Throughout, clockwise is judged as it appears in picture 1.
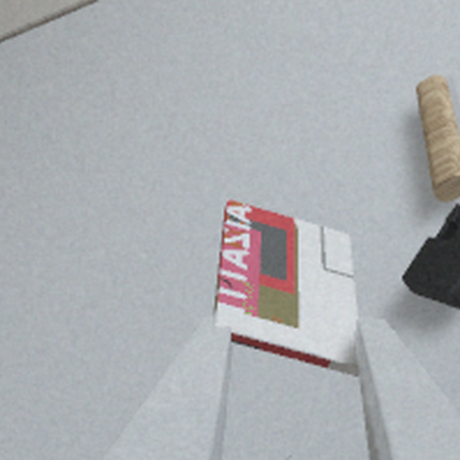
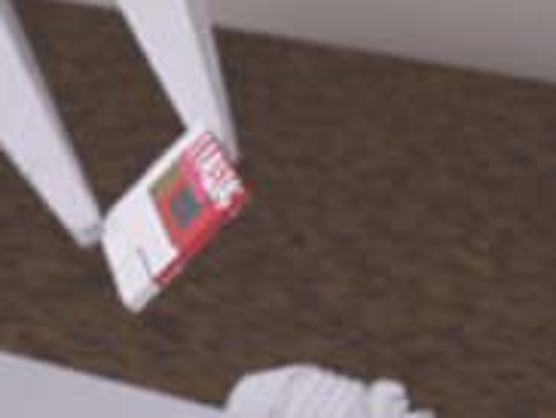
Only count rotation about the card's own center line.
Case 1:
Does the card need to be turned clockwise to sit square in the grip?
No

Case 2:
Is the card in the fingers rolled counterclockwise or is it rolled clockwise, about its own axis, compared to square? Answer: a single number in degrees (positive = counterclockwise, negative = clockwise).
-18
